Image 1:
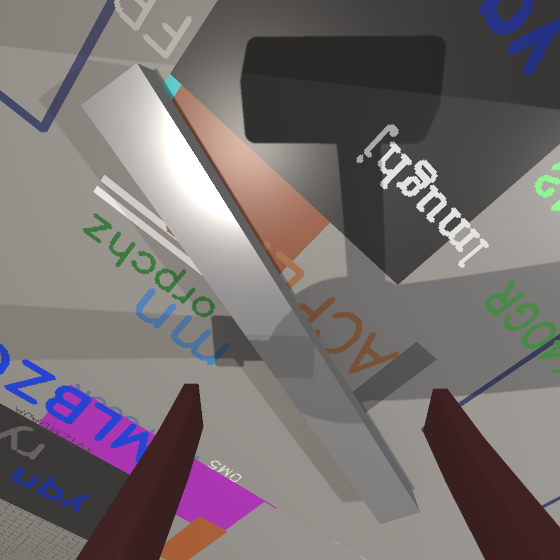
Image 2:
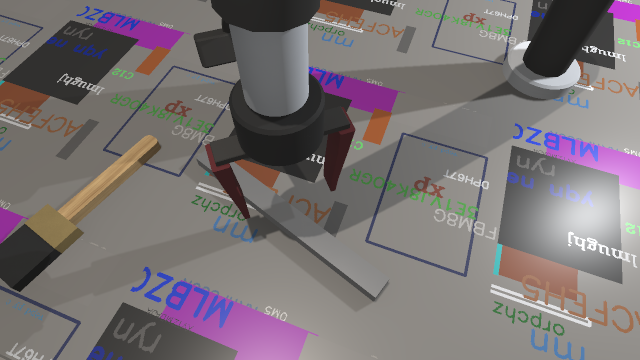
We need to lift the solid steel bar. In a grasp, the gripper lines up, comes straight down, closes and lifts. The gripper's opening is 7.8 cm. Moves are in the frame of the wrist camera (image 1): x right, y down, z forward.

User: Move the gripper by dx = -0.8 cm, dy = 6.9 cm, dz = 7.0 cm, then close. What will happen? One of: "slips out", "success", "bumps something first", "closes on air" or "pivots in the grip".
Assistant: bumps something first
